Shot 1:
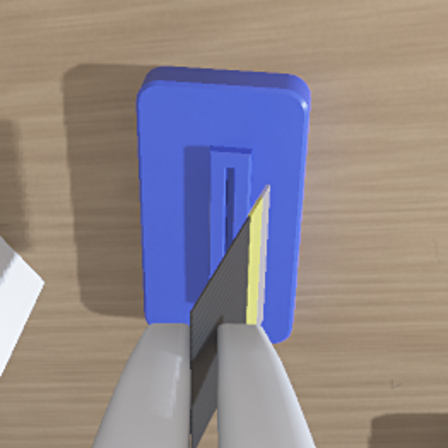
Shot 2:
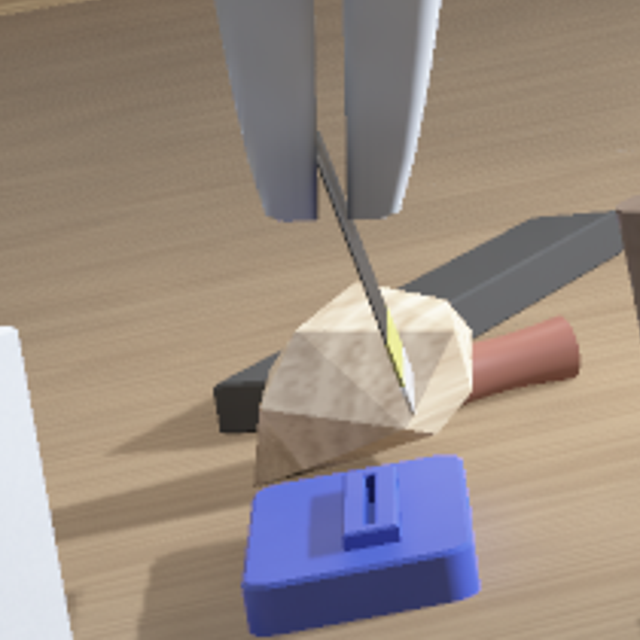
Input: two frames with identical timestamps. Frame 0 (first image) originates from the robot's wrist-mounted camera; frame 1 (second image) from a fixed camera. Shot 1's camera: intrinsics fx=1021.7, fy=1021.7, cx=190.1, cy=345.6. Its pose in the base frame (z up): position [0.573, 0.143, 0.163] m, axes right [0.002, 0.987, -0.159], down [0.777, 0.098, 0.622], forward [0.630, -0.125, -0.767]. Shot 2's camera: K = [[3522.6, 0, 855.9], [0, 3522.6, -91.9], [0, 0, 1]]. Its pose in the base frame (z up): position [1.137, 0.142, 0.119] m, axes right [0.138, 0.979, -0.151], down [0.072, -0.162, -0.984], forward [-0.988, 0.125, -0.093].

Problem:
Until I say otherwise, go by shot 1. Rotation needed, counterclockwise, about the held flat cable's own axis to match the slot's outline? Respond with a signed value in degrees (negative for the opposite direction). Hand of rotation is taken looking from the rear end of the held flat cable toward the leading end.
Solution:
0
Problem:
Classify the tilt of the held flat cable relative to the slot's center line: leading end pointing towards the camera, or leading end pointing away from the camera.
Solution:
Towards
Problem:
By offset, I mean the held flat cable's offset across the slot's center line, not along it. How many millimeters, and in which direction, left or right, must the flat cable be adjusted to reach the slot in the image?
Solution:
7 mm, left
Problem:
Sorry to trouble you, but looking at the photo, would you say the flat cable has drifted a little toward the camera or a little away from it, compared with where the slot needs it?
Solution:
toward
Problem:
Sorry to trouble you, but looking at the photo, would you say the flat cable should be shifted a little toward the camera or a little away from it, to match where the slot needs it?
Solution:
away
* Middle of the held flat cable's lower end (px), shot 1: [264, 255]
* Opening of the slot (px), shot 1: [228, 237]
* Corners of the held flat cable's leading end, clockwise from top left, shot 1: [266, 187], [269, 187], [263, 316], [259, 316]
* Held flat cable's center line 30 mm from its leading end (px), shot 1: [204, 363]
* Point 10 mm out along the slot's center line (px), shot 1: [220, 268]
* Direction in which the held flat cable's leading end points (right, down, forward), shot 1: [0.34, -0.59, 0.73]
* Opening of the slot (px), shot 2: [369, 498]
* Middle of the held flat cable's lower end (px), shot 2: [411, 393]
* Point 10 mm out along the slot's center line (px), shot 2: [356, 424]
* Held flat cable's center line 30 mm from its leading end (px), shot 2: [332, 185]
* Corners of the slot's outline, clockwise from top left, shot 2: [364, 474], [374, 472], [374, 522], [364, 524]
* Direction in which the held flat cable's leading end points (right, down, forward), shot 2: [0.33, 0.94, 0.12]
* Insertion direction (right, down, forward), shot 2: [0.15, 0.98, 0.09]
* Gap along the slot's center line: 12 mm
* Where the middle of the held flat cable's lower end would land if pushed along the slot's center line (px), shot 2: [426, 479]
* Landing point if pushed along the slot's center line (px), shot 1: [271, 218]
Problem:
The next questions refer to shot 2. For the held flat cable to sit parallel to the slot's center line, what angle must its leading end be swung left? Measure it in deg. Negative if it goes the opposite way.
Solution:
11
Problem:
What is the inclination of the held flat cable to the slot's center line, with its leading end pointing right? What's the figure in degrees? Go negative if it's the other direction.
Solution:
11
